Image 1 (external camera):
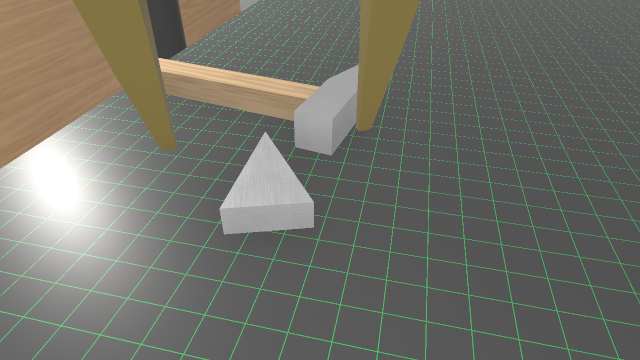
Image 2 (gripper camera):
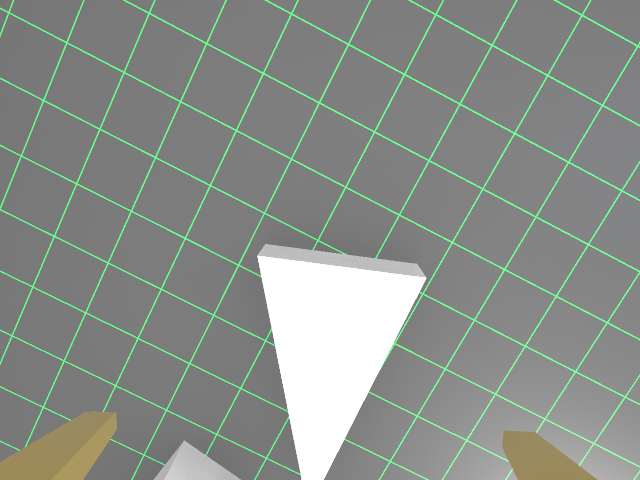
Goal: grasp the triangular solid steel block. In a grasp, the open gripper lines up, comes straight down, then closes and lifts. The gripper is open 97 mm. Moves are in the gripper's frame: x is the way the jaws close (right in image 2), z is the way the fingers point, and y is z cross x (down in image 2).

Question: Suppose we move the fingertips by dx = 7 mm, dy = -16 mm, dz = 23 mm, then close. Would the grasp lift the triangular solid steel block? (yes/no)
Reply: yes
